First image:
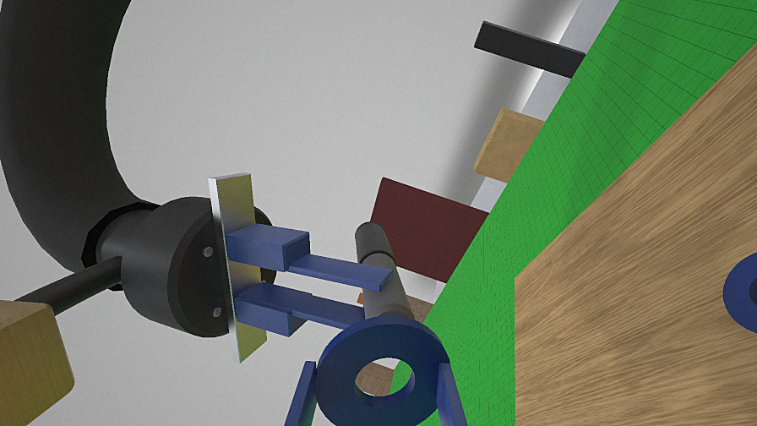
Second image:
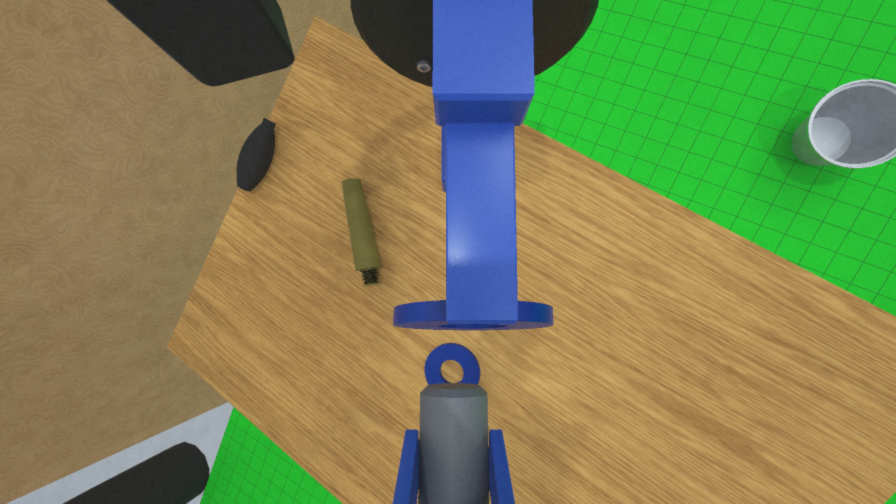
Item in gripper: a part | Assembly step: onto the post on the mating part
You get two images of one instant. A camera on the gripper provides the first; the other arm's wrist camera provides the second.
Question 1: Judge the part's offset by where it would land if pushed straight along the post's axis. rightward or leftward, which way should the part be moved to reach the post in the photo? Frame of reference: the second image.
leftward

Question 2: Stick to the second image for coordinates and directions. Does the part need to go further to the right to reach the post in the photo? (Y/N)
N

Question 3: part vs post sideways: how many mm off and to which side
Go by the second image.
5.7 mm, right

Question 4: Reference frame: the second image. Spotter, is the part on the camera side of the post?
Yes

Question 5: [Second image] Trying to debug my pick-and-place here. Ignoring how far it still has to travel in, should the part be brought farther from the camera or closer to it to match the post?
Farther

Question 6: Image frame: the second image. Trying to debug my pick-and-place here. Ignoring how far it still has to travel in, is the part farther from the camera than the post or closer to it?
Closer
